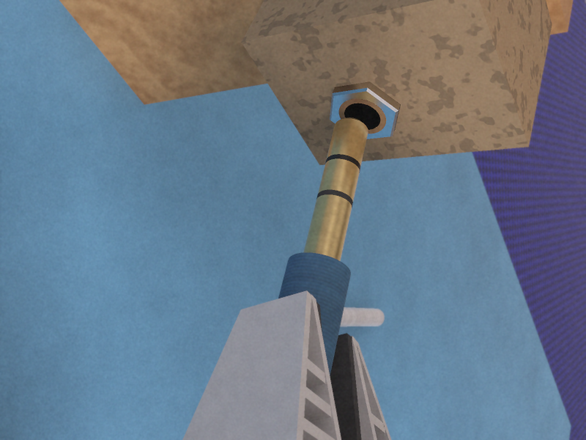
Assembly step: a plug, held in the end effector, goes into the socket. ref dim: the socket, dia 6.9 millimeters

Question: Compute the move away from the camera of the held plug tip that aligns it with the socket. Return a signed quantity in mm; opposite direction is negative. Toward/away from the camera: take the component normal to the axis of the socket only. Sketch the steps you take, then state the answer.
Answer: Tip at [352, 124], socket at [362, 116]
Gap along the axis ≈ 1.5 mm
Pushed straight in, it lands at [354, 119]
Its miss has a component of 5.0 px away from the camera
Scale that way ≈ 3.6 px/mm
Offset = 5.0 / 3.6 = 1.4 mm
Answer: -1.4
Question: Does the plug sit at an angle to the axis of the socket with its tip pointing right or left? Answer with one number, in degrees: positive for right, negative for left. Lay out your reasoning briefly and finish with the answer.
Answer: Tip at [352, 124]
30 mm back along its center line: [319, 267]
If it were straight, that would be at [302, 256]
The difference has a component of 19.9 px right
At about 6.06 px/mm, that's 19.9 / 6.06 = 3.3 mm
Its rear end leans asin(3.3 / 30) = 6° that way, so its tip points left
Answer: -6
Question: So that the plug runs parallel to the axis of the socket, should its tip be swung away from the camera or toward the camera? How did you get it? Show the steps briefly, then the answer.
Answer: If it were straight, the plug would be seen about 49° from end-on
It's seen about 54° from end-on
Its rear end leans 54 - 49 = 5° away from the camera, so its tip points toward the camera
Answer: Away
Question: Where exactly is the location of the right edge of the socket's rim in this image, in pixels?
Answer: [379, 123]
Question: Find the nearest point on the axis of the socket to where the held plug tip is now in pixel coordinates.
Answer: [360, 122]
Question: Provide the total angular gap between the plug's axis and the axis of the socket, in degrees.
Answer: 8
